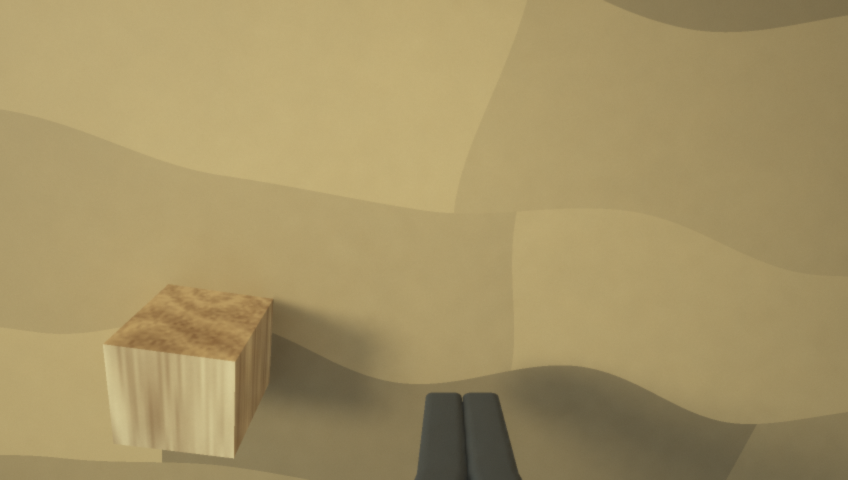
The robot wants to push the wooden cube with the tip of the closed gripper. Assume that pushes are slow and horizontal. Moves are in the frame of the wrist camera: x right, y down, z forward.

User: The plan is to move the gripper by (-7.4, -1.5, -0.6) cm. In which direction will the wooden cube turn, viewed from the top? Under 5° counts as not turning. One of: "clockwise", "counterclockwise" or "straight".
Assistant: counterclockwise
